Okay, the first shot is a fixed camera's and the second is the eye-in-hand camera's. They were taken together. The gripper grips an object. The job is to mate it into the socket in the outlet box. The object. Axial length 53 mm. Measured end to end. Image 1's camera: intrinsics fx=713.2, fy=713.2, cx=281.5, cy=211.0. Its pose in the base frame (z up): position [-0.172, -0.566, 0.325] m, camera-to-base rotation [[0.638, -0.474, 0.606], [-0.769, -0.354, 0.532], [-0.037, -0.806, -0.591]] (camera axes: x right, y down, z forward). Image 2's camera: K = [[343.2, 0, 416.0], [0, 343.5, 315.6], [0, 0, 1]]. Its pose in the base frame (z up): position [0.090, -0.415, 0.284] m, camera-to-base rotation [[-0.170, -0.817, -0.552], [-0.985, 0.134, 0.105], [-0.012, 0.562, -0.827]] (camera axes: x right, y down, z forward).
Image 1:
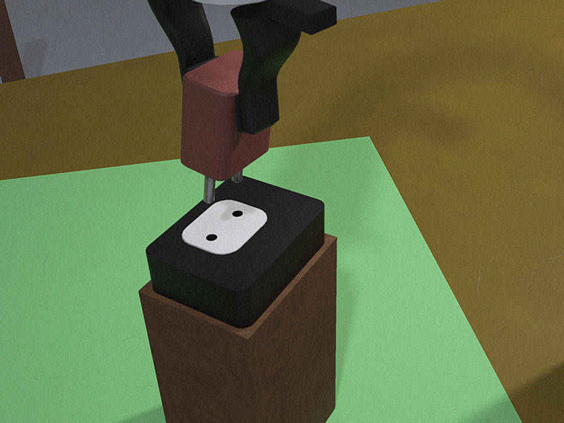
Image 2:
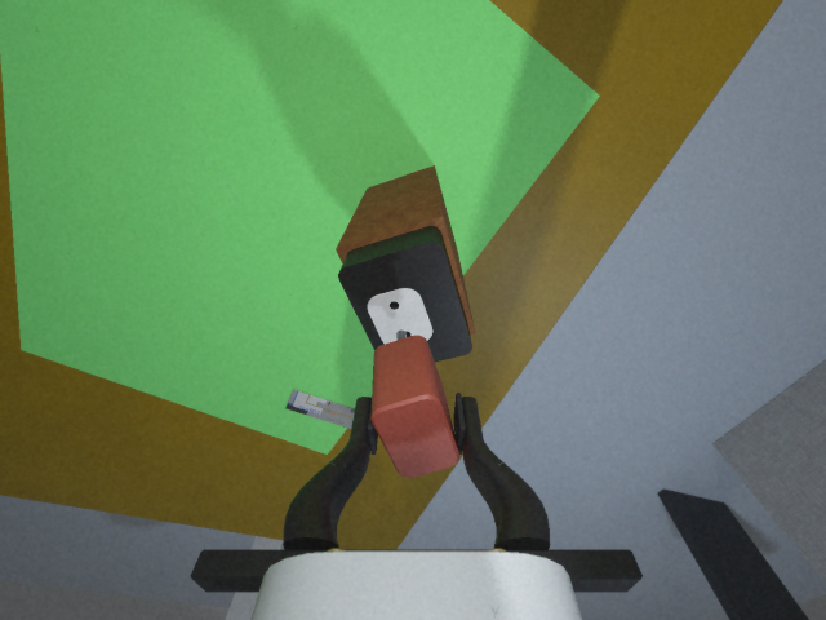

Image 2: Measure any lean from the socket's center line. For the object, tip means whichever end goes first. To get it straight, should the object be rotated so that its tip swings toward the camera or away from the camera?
Toward the camera
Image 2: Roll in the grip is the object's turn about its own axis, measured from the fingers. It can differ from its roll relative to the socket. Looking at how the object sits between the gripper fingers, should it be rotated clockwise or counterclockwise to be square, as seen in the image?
Clockwise
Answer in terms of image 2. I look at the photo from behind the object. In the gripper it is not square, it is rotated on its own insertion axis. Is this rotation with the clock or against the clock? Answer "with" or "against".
against
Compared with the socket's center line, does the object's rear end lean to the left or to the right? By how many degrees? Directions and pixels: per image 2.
5° right
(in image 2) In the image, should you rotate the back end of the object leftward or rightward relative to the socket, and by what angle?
Leftward, 5°
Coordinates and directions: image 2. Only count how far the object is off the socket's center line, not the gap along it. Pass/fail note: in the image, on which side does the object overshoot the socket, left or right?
Right
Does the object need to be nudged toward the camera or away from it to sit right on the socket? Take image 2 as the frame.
Toward it
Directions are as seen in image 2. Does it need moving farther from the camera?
No.
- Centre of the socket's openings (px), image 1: (224, 225)
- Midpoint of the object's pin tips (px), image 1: (223, 190)
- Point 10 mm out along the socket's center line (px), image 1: (222, 206)
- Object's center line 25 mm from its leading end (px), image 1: (226, 136)
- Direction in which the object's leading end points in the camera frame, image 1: [-0.11, 0.80, 0.59]
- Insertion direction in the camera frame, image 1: [0.04, 0.81, 0.59]
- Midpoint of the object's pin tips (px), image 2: (407, 350)
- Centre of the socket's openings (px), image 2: (400, 320)
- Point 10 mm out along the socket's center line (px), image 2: (399, 332)
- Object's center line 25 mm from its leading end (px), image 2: (411, 385)
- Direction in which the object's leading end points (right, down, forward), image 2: [-0.08, -0.47, 0.88]
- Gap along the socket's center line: 21.0 mm
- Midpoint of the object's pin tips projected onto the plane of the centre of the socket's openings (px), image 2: (409, 323)
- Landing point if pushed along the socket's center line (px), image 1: (227, 231)
